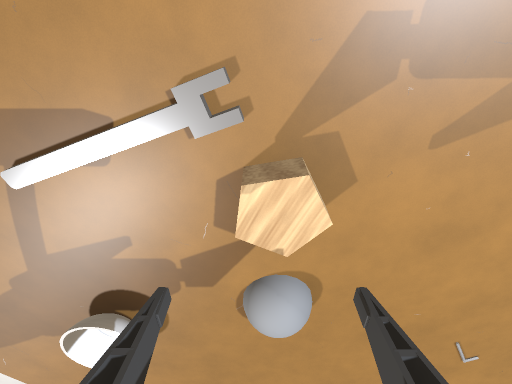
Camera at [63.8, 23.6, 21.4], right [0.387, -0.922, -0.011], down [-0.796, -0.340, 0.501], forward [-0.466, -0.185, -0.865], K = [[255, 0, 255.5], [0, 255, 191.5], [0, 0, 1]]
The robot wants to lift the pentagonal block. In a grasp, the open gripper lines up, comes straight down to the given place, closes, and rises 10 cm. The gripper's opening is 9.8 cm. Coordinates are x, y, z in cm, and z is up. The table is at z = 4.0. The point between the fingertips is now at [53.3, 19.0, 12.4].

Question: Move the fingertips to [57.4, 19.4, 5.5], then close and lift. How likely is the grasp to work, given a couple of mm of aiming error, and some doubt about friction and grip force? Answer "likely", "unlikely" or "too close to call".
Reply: too close to call

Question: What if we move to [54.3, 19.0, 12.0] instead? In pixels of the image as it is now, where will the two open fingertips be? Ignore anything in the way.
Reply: [177, 274] and [363, 274]

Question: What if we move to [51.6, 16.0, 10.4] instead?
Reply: [217, 295] and [369, 295]
